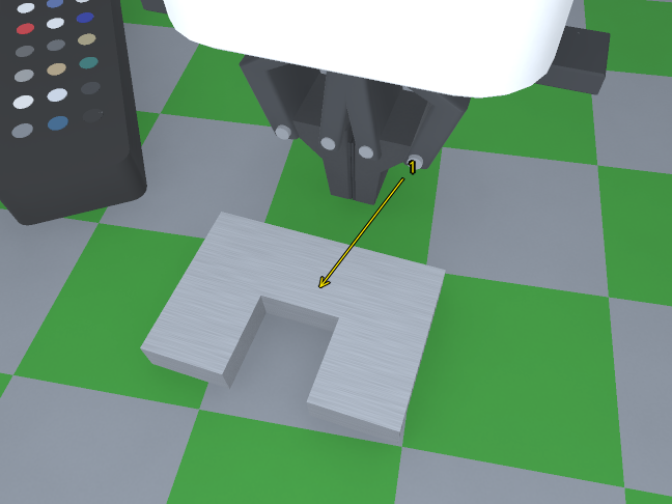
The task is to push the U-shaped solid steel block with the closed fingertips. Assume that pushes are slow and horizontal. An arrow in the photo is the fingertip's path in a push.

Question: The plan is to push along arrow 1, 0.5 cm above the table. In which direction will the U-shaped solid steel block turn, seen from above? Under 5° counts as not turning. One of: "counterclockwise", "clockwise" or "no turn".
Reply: no turn
